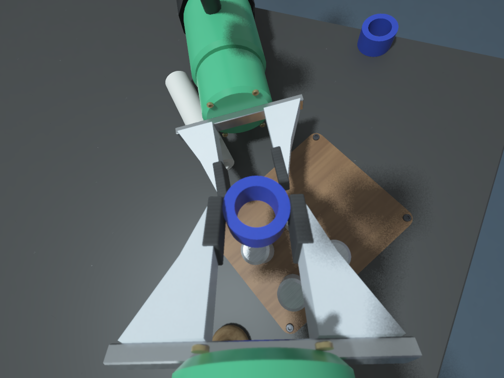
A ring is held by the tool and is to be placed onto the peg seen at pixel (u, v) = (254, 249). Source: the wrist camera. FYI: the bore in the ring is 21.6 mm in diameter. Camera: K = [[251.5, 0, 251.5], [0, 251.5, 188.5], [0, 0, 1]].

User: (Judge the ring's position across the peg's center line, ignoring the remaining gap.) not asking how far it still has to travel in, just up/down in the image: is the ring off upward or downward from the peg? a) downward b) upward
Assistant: b
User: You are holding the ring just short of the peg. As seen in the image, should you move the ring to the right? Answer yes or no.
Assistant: No
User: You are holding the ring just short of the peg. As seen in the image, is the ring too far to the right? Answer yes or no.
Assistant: Yes
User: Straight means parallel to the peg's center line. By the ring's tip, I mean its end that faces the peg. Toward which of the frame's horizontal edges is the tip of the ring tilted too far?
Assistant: Toward the bottom edge
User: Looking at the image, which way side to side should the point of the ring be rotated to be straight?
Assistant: Right
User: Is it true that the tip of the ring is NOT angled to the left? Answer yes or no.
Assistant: no
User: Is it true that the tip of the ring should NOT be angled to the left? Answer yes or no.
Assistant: yes
